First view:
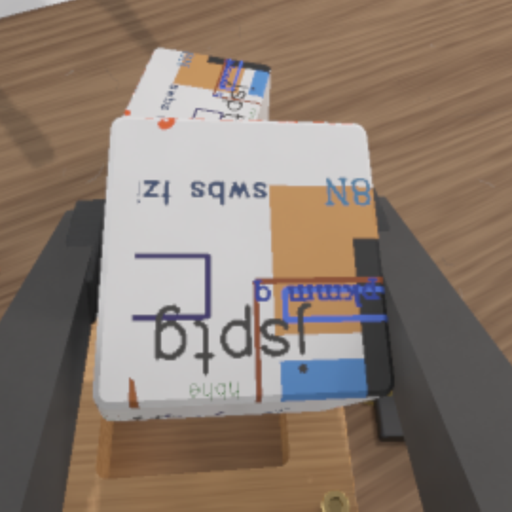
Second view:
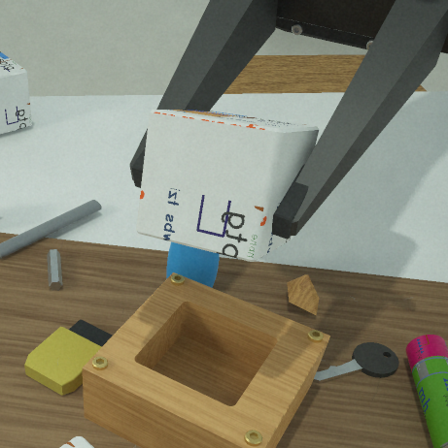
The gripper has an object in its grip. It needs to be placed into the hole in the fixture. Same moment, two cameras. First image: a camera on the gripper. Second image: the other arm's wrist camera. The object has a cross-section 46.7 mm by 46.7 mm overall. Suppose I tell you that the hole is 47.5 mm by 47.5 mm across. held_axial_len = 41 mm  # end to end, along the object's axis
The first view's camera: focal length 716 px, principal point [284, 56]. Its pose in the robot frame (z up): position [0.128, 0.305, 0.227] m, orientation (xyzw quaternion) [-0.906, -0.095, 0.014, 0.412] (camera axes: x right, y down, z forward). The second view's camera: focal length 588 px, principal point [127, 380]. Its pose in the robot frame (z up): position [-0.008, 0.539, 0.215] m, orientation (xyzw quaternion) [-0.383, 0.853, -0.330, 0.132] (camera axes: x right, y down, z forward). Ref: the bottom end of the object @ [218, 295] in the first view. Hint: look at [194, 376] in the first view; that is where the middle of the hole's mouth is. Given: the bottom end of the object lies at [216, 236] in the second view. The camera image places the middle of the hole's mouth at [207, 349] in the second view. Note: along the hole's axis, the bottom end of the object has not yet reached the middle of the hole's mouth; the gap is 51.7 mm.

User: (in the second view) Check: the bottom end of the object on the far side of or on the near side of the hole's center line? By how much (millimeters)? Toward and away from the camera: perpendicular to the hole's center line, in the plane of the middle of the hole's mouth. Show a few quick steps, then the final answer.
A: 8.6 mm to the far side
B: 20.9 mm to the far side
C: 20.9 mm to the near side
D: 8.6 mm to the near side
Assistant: The second view: lower end at [216, 236], hole at [207, 349]
The first view: lower end at [218, 295], hole at [194, 376]
Let g be the gap along the axis, d the offset away from the second view's camera, and s the offset to the right in the second view
s ≈ -4.0 mm
In the second view it looks 42.7 mm out along the axis: 0.71 g + 0.7 d + 0.01 s = 42.7
In the first view it looks 15.3 mm out along the axis: 0.42 g - 0.87 d - 0.26 s = 15.3
Solving: g = 51.7 mm, d = 8.6 mm
Answer: A

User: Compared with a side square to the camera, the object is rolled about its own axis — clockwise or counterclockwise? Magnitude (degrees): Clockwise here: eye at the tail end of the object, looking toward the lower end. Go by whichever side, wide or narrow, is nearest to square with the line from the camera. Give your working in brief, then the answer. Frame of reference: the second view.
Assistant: Across its lower end, its midline runs from [164, 224] to [273, 250]
Square to the camera, that would run from [158, 227] to [276, 245]
So it's rolled about 20° clockwise
Answer: Clockwise, 20°

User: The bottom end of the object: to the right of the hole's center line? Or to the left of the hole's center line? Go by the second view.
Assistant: Left

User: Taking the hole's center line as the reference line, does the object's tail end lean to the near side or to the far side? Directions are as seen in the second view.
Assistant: Far side
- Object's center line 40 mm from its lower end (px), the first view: [245, 249]
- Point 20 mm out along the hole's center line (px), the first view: [192, 339]
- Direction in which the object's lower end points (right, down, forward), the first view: [-0.19, 0.48, 0.86]
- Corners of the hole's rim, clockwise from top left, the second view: [185, 299], [279, 339], [233, 408], [131, 360]
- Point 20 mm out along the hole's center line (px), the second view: [213, 315]
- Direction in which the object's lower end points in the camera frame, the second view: [-0.11, 0.88, 0.47]
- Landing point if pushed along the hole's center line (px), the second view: [200, 334]
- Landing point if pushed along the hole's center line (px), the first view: [220, 399]

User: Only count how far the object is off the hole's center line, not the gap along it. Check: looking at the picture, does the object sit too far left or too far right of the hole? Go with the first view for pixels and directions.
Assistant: Too far right

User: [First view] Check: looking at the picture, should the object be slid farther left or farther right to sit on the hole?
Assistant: Farther left

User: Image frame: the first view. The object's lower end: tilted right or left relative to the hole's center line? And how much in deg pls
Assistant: Left, 6°

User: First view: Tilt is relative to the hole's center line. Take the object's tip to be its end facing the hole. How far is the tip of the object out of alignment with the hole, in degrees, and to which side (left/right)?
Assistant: 6 degrees, left
